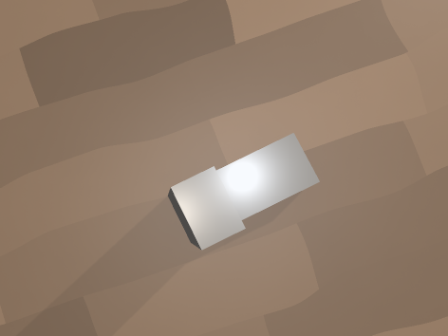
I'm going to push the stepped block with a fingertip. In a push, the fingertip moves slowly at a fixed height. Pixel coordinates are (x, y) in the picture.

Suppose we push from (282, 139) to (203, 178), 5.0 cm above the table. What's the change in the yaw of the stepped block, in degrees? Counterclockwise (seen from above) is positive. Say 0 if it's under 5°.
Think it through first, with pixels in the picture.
In the picture, it goes mostly left.
The center of mass is at (225, 196). Projected to the push's height, it's at (238, 192).
The push's line passes above the center of mass.
Pushing left, above the center of mass, turns it counterclockwise.
Answer: 14
